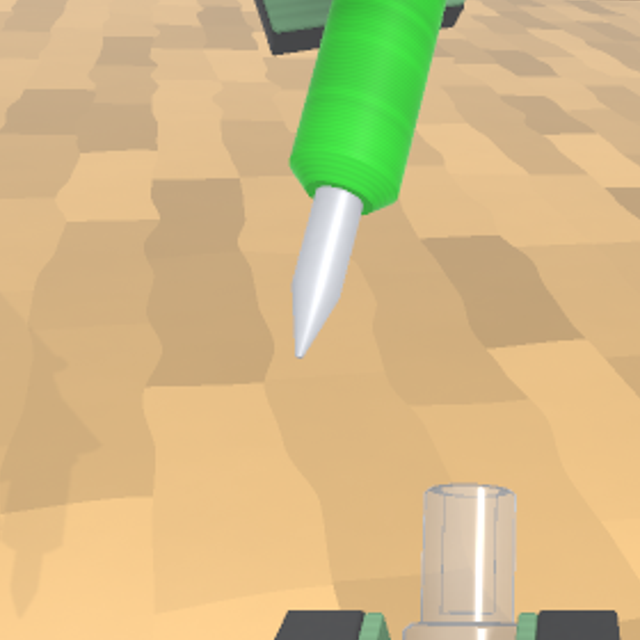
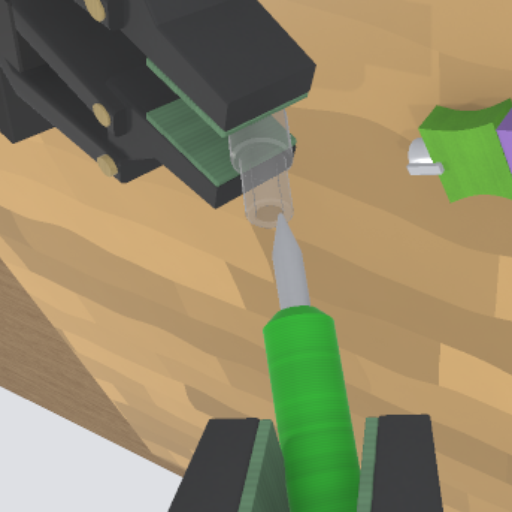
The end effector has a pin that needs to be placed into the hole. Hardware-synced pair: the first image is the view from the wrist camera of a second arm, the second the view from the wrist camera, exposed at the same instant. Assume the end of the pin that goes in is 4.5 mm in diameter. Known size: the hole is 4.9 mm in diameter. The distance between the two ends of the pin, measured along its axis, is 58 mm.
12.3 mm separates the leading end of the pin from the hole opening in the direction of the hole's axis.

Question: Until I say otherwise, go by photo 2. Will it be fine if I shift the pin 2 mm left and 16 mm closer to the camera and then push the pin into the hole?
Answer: No. That move goes the wrong way. Tilt the pin's back end 10.6° closer to the camera, pivoting on its tip. Move the pin 2 mm left and 16 mm farther from the camera. Then push it straight in.
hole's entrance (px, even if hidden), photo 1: [470, 490]
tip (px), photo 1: [298, 357]
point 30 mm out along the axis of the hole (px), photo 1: [478, 186]
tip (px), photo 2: [280, 214]
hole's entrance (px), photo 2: [270, 215]
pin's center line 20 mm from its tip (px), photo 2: [300, 336]
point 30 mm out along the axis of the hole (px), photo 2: [290, 363]
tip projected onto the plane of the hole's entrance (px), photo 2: [271, 152]
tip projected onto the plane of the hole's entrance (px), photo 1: [292, 487]
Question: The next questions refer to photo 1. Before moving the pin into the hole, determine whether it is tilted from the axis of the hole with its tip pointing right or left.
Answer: left
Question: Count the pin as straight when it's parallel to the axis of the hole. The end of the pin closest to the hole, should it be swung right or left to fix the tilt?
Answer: It should be swung right.
